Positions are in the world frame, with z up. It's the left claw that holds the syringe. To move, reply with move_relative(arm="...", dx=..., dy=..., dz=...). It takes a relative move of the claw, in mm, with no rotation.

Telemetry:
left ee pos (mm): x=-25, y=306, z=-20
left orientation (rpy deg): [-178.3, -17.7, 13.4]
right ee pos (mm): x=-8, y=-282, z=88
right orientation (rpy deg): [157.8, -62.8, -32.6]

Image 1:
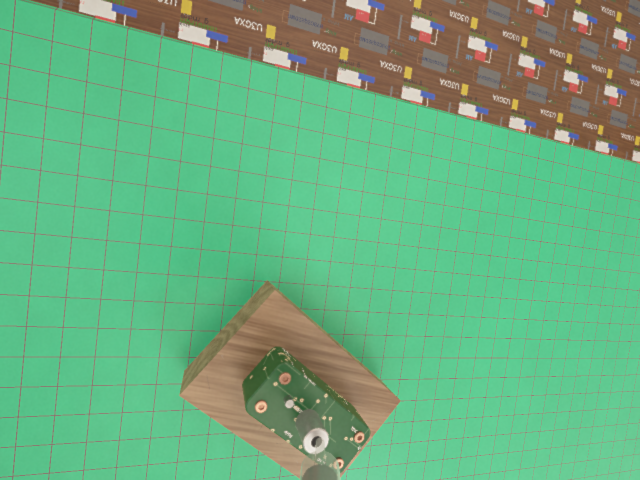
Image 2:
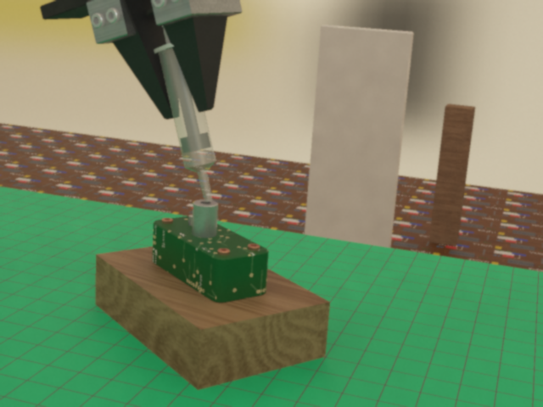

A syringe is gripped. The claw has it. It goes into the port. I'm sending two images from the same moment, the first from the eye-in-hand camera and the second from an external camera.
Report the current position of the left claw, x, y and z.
x=-25, y=306, z=-20
